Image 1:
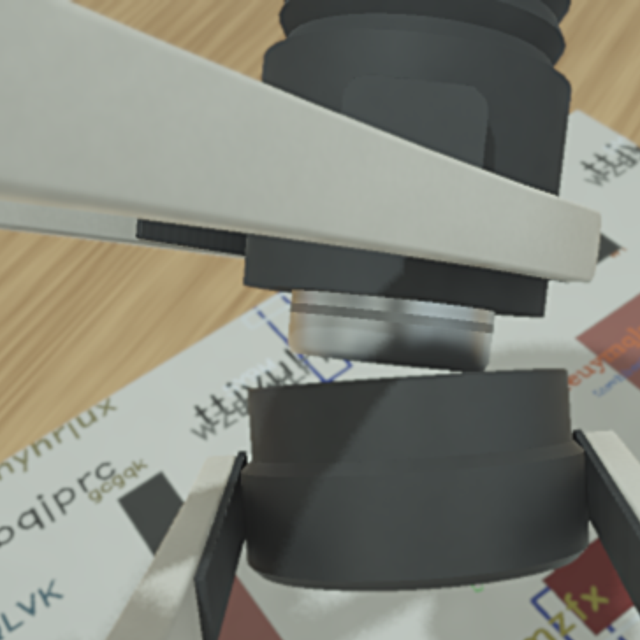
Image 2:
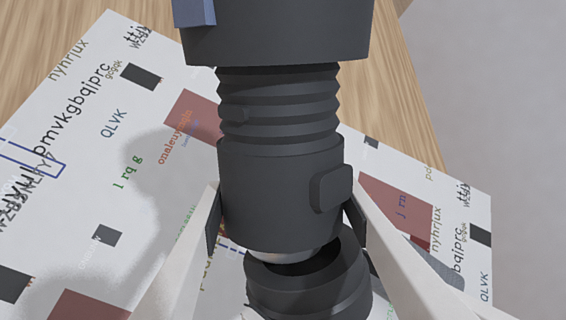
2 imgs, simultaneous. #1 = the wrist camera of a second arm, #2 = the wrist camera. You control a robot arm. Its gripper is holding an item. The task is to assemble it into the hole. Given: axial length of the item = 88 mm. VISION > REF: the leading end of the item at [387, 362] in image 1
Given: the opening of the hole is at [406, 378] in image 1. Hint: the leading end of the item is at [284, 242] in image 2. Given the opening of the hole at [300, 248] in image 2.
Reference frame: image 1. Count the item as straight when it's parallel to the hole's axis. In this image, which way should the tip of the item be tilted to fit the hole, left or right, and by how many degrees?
Right, 9.8 degrees

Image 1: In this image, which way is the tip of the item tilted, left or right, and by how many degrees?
Left, 9.8 degrees

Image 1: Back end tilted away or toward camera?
toward

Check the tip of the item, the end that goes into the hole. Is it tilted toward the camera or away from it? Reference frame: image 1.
Away from it

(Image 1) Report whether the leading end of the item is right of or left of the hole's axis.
Left

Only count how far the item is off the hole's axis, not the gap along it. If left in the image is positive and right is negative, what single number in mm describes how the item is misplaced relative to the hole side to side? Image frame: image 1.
+2 mm

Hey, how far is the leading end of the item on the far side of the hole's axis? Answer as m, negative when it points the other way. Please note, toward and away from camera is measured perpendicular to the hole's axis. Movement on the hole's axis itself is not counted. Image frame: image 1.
0.005

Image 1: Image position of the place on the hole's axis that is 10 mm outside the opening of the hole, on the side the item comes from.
[401, 303]

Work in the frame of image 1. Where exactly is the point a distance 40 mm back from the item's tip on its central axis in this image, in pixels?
[418, 64]

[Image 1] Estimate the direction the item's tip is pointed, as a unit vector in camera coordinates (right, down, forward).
[-0.11, 0.99, 0.10]

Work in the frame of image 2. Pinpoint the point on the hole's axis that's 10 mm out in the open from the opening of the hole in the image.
[295, 225]

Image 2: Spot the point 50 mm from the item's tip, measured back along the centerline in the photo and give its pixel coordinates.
[278, 101]

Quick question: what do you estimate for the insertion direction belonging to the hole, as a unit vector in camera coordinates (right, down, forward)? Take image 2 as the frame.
[0.20, 0.91, 0.37]

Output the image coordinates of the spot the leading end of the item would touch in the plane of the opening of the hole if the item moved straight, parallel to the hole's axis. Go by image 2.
[285, 248]

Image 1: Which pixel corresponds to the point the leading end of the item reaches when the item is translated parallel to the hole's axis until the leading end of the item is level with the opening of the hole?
[388, 380]

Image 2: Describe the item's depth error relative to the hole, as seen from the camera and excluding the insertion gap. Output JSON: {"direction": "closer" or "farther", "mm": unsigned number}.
{"direction": "farther", "mm": 2}

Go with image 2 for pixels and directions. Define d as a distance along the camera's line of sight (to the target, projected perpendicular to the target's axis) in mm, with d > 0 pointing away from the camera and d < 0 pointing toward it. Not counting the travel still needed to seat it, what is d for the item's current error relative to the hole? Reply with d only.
2
